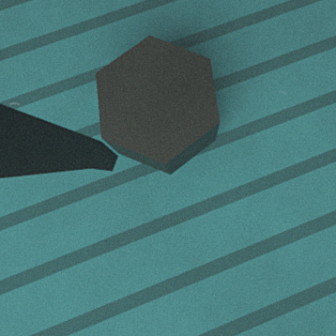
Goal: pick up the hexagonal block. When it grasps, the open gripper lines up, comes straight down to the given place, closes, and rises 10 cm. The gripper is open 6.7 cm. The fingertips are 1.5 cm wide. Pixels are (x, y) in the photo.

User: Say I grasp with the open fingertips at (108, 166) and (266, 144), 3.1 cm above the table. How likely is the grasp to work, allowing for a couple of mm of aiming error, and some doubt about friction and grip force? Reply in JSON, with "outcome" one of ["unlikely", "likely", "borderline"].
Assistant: {"outcome": "unlikely"}
